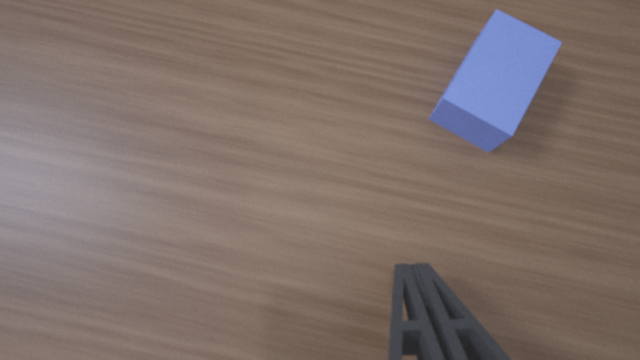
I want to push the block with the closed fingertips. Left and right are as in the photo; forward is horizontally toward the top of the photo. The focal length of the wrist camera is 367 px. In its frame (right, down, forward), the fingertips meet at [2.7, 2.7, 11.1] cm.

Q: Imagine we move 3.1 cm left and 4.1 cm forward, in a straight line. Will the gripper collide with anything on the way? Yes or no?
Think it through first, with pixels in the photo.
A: Path of the gripper's tip: [410, 268] to [309, 139]
Height above the table: 1.2 cm to 1.3 cm
Nothing is in the way.
Answer: No

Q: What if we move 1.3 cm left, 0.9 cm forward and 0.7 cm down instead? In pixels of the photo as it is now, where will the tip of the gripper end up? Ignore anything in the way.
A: [365, 241]

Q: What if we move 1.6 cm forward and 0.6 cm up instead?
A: [412, 212]
